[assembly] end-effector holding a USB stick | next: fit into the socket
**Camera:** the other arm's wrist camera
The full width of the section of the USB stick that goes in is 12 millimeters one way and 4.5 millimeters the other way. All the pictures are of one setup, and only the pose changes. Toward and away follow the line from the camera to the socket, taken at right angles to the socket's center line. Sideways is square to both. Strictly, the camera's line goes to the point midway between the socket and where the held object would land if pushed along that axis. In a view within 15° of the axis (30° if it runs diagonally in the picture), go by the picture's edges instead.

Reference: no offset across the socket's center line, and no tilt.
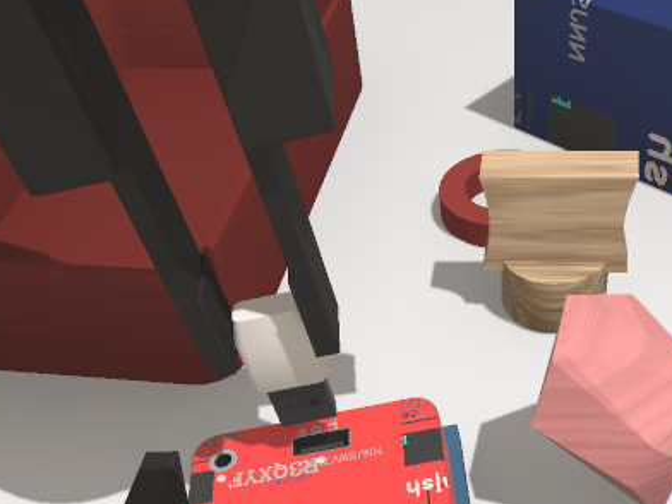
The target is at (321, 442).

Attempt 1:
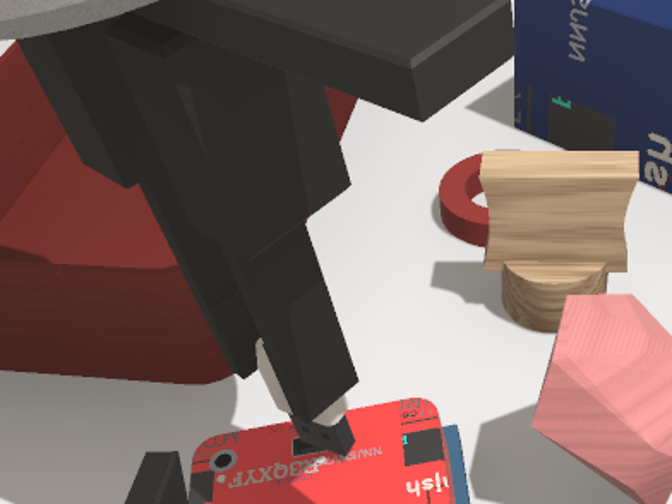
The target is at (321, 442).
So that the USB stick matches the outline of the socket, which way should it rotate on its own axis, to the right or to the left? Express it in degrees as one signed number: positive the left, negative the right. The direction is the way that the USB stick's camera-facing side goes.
-34
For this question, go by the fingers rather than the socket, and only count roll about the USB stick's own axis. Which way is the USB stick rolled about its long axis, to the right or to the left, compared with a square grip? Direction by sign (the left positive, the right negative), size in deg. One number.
-16
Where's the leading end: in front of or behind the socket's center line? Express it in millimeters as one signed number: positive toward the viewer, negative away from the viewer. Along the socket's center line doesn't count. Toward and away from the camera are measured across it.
3.2
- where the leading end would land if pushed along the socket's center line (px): (331, 449)

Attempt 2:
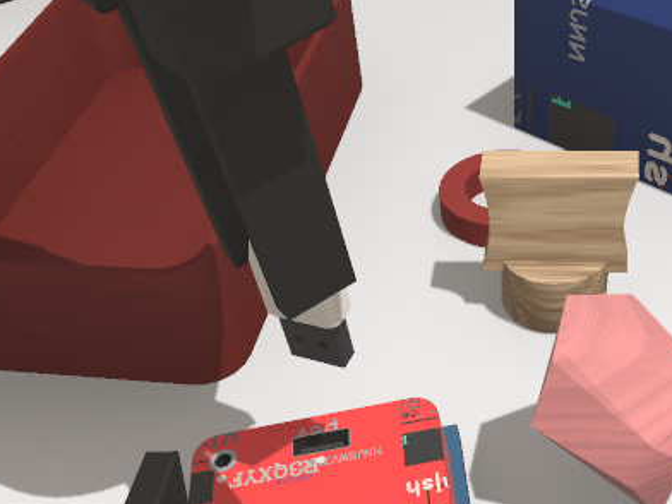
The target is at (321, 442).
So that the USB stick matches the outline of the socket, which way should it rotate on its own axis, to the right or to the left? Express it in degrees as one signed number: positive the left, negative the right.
-29
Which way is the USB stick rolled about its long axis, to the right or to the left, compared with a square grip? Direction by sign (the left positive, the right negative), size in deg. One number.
-31
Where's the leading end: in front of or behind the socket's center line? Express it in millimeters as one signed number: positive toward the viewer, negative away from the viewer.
4.9
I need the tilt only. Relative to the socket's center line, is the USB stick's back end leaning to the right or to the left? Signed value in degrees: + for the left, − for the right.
-2
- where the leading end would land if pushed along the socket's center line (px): (357, 445)

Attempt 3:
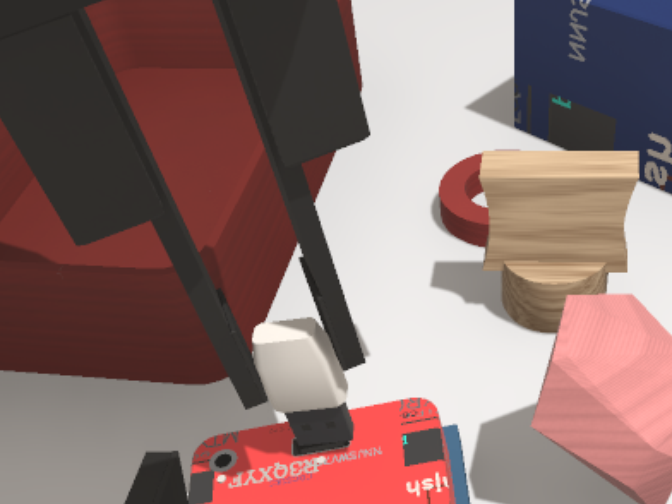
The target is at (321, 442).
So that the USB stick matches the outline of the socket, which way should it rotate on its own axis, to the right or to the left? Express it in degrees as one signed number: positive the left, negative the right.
-7
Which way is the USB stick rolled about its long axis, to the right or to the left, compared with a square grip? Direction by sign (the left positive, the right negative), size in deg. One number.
22
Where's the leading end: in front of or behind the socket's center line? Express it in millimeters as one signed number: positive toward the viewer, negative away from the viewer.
3.6
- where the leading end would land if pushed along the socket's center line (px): (332, 450)

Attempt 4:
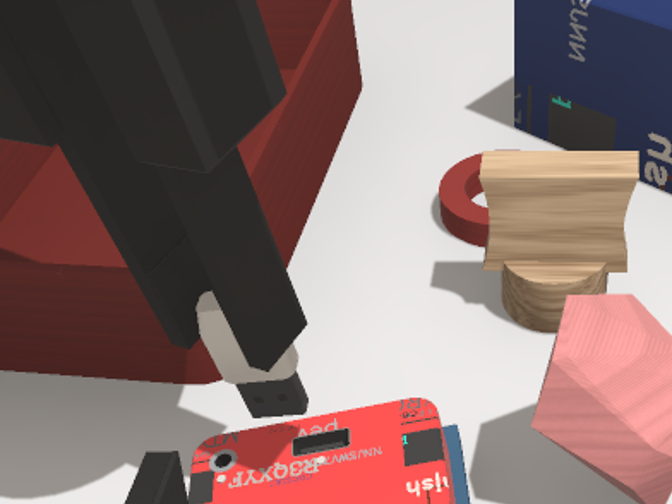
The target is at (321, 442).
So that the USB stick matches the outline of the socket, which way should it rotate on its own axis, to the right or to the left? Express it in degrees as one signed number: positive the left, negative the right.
-9
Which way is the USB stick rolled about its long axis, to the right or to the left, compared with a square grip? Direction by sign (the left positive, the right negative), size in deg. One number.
-25
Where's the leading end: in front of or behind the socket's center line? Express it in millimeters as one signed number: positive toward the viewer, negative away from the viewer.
-2.3
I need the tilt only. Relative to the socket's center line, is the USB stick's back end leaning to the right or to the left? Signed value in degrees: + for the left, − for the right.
1
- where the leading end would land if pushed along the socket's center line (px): (297, 444)

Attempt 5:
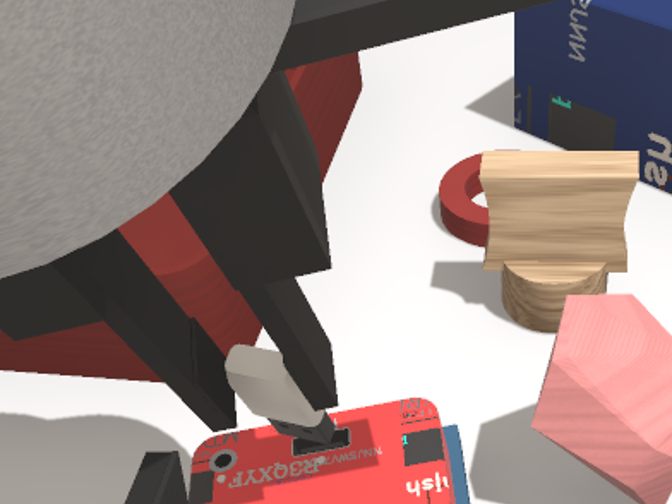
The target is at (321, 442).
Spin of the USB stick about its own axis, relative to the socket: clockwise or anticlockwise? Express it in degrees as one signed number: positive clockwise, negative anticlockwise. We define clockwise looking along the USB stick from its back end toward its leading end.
25
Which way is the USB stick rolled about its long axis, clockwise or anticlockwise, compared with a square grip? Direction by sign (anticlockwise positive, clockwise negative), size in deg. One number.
-25
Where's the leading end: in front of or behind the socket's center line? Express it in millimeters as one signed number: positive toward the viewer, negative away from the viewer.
3.1
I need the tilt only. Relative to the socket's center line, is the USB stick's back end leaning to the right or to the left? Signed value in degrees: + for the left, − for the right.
6
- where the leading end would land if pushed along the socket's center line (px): (317, 454)

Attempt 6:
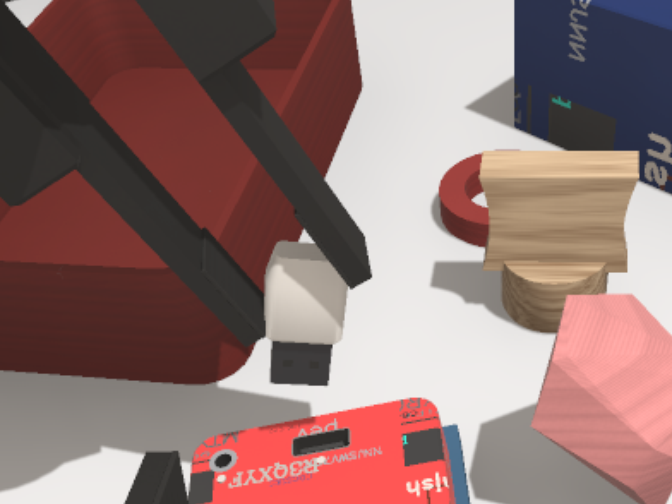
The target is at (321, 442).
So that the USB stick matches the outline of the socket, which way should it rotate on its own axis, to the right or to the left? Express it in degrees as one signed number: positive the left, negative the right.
1
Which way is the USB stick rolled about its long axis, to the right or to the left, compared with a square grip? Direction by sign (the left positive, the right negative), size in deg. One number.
1
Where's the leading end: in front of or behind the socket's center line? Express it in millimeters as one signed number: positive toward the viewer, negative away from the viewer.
-3.5
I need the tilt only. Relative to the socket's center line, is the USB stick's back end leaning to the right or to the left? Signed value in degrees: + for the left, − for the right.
-21
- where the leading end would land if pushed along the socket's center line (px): (320, 430)

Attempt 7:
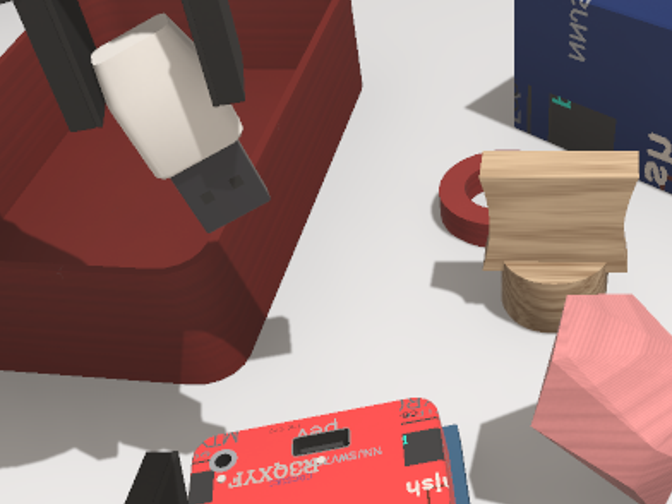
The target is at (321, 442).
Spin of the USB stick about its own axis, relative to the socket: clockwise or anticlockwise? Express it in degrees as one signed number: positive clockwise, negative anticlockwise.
-13
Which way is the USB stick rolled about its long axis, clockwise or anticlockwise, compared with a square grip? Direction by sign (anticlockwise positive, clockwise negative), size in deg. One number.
9
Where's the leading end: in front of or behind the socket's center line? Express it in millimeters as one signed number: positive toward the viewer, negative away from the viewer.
3.0
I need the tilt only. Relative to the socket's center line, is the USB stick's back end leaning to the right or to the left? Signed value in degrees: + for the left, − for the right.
9
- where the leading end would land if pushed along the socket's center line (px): (333, 447)
